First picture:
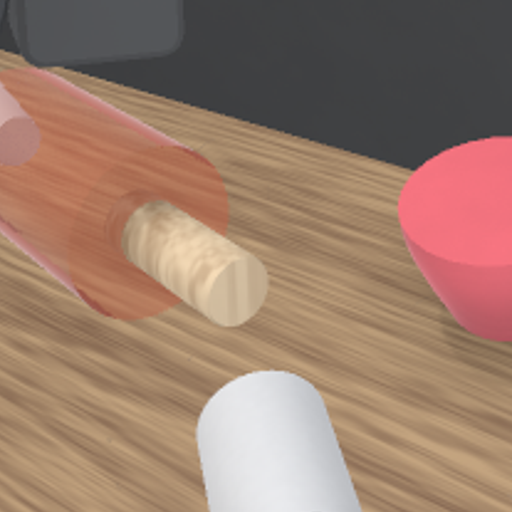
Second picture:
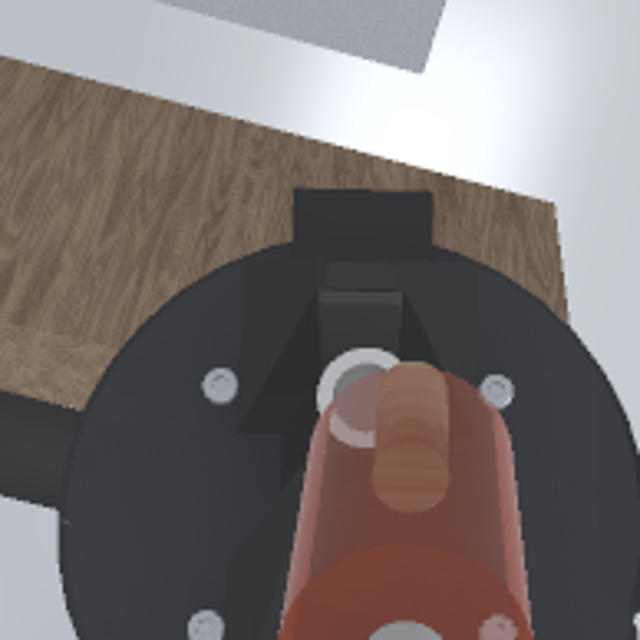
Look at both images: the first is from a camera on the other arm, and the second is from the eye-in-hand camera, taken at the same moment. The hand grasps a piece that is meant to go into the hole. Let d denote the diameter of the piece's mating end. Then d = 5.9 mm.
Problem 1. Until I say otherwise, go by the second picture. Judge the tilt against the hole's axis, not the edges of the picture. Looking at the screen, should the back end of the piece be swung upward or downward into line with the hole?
upward
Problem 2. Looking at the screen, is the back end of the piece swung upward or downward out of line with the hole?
downward
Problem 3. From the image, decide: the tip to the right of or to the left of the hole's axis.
Right
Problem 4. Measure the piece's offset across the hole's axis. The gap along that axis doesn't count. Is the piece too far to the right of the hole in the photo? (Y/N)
Y
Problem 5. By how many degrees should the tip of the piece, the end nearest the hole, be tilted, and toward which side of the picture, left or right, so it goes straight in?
2° to the left
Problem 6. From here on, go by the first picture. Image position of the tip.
[239, 292]
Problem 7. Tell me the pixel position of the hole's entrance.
[262, 427]
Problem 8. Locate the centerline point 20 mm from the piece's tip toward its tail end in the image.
[112, 206]
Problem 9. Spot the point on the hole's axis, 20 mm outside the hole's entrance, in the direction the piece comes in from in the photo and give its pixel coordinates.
[223, 279]
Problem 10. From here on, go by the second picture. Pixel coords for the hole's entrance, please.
[366, 397]
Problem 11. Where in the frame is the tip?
[412, 391]
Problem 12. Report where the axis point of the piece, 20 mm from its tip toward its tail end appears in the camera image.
[409, 502]
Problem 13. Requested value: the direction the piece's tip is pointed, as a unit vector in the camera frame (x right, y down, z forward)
[0.00, -0.32, 0.95]
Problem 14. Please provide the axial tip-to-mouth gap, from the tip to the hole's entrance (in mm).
11.4 mm
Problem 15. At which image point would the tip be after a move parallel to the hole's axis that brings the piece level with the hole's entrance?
[408, 396]
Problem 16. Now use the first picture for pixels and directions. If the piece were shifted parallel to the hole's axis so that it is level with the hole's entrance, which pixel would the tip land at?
[263, 379]
